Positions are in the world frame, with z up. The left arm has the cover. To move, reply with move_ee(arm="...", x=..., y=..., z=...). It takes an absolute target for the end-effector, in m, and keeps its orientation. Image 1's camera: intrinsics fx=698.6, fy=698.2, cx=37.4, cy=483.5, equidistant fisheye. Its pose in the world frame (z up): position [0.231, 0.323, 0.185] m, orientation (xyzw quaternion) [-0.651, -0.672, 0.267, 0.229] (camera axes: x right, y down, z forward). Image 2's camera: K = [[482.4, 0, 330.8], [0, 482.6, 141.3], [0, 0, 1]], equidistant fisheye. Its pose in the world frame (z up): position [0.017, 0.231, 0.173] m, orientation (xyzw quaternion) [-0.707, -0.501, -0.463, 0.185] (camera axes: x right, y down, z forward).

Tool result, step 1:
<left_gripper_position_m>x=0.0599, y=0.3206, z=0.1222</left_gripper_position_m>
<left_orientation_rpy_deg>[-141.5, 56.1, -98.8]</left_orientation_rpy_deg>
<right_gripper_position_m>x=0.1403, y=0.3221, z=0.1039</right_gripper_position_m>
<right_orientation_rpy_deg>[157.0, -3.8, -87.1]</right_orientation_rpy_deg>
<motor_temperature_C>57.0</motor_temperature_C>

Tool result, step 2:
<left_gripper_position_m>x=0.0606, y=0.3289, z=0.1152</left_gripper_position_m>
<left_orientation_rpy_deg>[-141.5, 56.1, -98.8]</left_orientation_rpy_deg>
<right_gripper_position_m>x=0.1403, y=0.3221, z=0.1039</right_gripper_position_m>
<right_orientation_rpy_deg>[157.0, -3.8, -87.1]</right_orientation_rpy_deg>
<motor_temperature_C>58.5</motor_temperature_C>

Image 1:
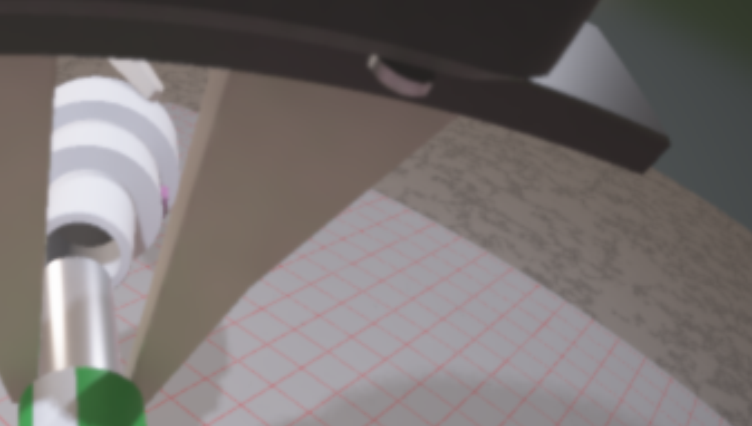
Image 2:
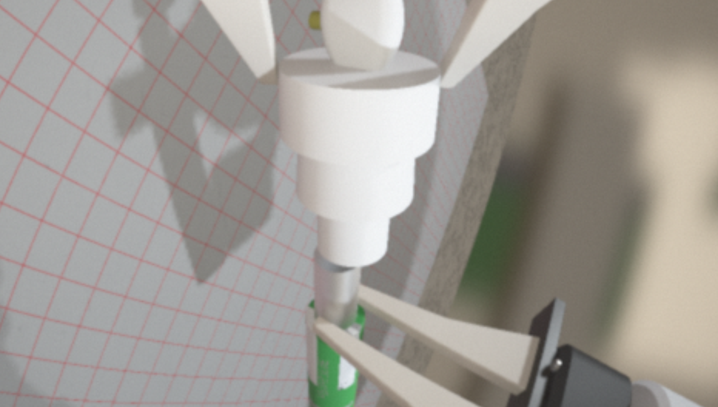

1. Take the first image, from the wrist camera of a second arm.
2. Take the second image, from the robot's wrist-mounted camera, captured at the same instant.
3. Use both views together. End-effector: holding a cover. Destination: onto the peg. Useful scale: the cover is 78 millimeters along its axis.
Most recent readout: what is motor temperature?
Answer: 58.5 C

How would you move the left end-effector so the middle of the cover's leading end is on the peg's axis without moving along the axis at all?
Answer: move_ee(arm="left", x=0.0602, y=0.3275, z=0.1115)
